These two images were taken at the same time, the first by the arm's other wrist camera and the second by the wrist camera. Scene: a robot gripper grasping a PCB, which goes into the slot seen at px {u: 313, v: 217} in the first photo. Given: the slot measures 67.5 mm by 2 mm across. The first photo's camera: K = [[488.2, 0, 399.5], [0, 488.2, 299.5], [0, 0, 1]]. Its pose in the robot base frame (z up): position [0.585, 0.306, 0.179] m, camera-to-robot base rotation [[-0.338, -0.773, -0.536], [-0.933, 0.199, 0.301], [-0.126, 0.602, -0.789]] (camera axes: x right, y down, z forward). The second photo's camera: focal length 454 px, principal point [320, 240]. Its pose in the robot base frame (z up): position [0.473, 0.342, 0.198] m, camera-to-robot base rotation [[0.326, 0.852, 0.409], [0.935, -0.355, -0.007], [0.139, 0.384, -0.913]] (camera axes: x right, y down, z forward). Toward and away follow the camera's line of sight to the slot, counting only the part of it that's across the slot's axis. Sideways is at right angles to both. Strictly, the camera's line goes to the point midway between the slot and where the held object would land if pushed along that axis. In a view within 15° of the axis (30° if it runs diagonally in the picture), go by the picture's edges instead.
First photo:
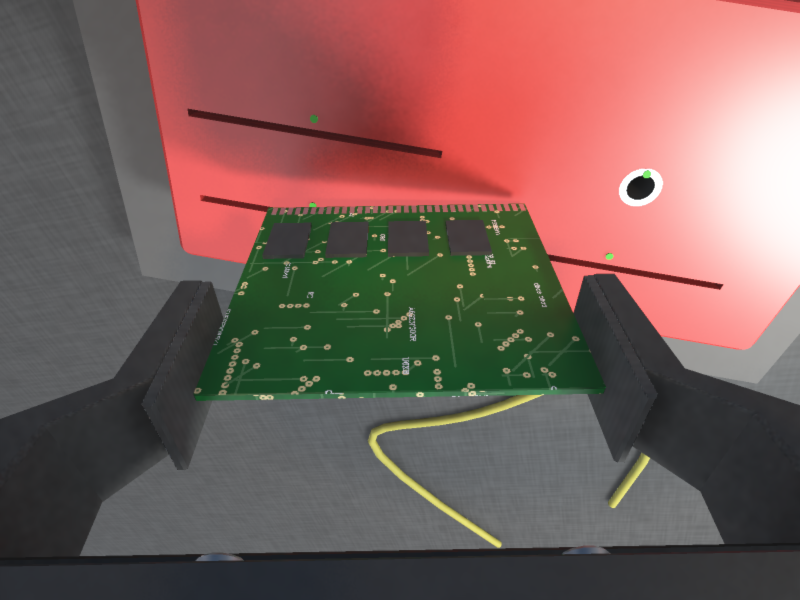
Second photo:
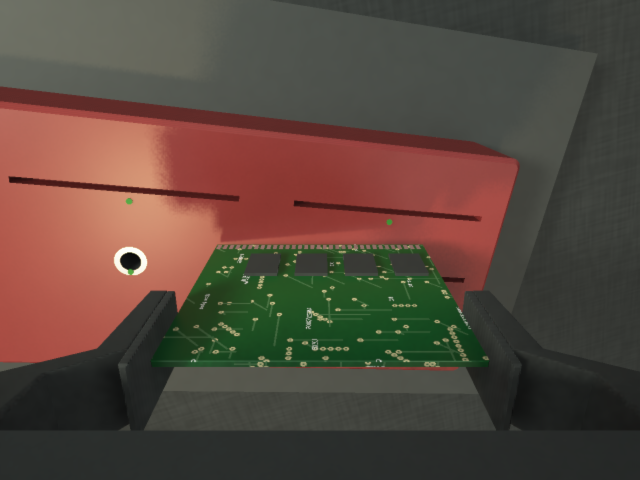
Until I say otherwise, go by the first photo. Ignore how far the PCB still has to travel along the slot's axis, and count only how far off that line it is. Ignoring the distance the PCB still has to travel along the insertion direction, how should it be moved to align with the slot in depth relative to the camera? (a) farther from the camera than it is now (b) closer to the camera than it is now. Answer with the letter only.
a
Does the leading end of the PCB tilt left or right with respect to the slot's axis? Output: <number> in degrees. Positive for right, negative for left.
-8.0
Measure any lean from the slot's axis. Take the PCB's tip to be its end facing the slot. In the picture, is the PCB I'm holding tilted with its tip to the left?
Yes
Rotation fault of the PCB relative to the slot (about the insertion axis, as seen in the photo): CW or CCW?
CCW
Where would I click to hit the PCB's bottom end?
[396, 207]
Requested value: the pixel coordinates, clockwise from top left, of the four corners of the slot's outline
[202, 195], [424, 233], [423, 239], [203, 201]
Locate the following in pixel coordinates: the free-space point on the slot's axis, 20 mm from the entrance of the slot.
[292, 253]
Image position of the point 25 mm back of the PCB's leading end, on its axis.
[397, 262]
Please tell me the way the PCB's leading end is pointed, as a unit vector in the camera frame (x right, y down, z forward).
[-0.01, -0.63, 0.78]
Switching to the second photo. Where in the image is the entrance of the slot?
[391, 211]
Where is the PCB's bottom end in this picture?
[320, 246]
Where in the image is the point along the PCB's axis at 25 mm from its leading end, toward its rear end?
[320, 280]
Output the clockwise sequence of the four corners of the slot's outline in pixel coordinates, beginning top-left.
[296, 200], [479, 216], [478, 221], [296, 206]
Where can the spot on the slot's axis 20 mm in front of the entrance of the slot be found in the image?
[409, 233]
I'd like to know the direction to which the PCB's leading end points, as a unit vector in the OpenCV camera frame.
[0.00, -0.36, 0.93]
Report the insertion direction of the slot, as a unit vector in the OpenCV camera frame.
[-0.14, -0.38, 0.91]
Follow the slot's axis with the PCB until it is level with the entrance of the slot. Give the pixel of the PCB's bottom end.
[316, 237]
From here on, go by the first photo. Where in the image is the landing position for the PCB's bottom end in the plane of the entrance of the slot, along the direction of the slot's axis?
[400, 195]
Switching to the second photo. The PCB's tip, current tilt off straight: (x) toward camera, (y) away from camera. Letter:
y
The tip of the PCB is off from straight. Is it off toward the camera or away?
away
